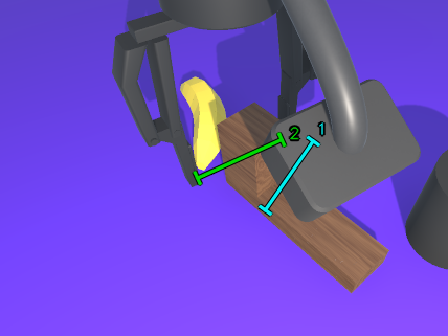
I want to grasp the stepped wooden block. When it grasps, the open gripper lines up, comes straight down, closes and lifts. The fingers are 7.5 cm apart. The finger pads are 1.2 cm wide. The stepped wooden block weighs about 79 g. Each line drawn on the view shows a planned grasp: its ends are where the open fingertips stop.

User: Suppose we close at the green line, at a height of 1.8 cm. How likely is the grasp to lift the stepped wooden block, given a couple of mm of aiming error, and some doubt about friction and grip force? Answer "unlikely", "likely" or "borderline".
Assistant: likely
